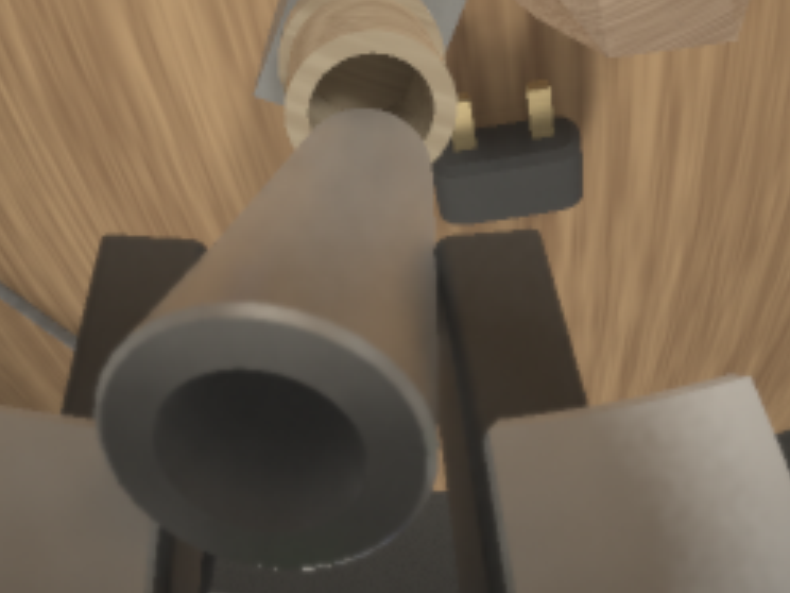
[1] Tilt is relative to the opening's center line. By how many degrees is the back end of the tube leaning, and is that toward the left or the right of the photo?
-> 6°, toward the left.
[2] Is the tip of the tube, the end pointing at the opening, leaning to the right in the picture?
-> Yes
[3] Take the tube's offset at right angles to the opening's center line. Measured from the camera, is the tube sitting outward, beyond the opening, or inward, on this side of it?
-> Outward
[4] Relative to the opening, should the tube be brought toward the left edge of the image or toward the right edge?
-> It should be brought toward the right edge.
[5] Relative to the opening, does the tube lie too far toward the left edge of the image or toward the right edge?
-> It lies too far toward the left edge.
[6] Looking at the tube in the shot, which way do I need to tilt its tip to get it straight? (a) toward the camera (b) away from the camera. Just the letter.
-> a
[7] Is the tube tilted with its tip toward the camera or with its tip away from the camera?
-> It's tilted 15° with its tip away from the camera.
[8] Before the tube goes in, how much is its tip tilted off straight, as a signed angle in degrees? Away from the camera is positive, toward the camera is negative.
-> +15°
